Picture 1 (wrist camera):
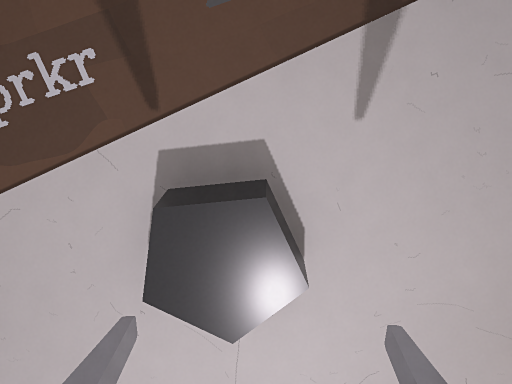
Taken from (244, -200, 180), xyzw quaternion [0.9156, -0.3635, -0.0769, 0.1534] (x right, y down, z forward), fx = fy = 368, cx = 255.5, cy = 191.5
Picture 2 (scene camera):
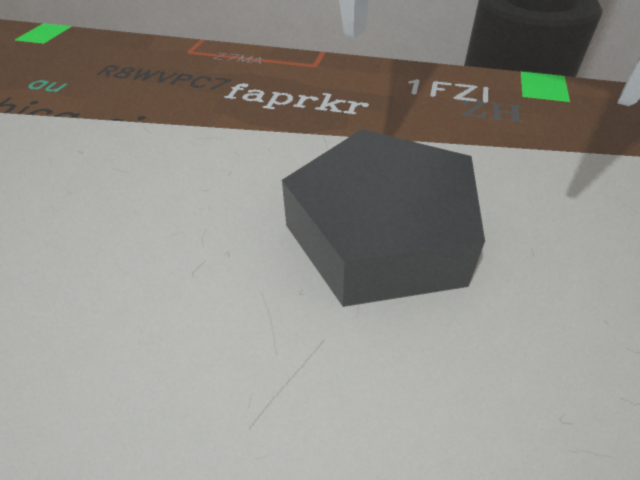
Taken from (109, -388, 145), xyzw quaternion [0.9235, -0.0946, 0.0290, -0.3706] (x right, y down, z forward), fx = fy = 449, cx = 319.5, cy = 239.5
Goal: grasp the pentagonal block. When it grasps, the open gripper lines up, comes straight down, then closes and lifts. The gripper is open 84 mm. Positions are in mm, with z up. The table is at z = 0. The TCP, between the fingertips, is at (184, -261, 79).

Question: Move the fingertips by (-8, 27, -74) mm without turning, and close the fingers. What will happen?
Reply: It's held firmly, and lifts cleanly.
